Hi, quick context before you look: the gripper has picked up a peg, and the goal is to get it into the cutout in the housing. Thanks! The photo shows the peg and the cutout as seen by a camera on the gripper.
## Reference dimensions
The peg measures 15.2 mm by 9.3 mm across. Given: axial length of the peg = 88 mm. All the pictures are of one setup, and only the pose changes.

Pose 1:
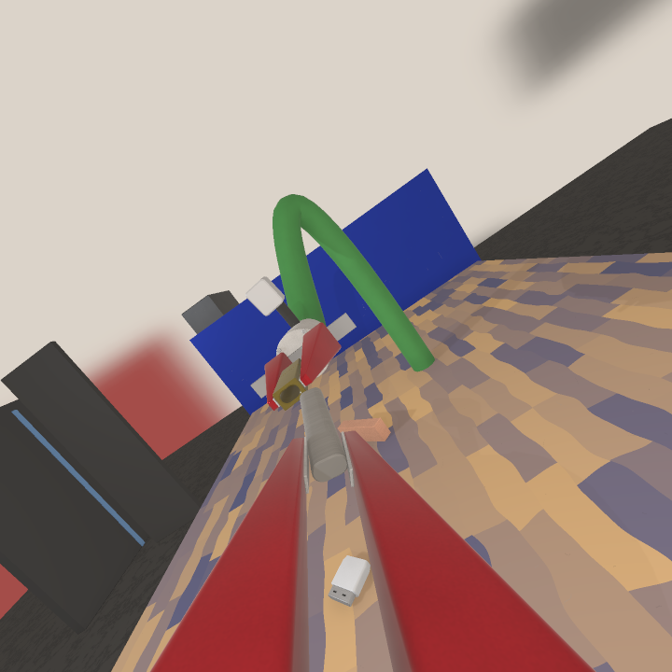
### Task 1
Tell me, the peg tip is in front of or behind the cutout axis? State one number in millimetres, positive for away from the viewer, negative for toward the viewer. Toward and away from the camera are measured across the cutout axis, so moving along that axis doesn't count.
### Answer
-7

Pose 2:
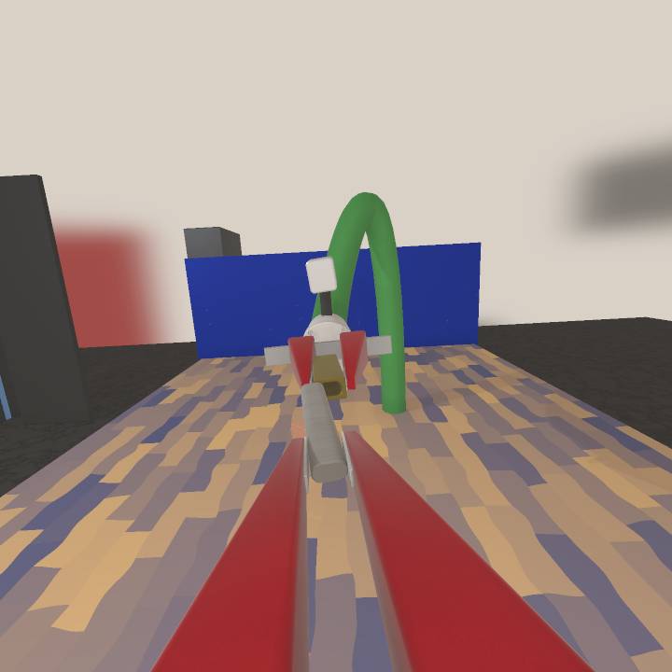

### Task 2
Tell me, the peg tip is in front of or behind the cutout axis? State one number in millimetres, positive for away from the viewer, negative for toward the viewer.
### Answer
-3
